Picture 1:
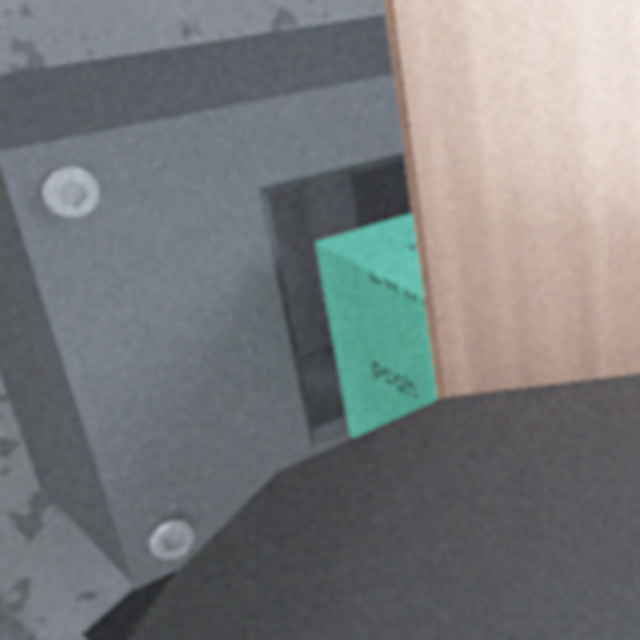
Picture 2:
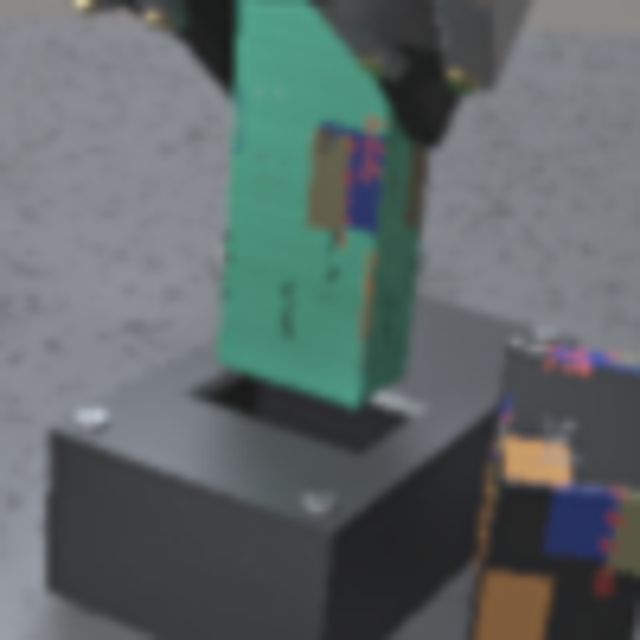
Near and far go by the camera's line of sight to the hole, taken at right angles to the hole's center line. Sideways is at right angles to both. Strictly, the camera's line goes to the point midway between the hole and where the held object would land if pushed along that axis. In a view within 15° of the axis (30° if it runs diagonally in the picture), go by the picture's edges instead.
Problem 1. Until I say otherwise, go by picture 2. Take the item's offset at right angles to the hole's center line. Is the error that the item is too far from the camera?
No
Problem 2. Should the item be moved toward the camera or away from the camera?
away from the camera
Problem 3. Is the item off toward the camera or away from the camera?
toward the camera
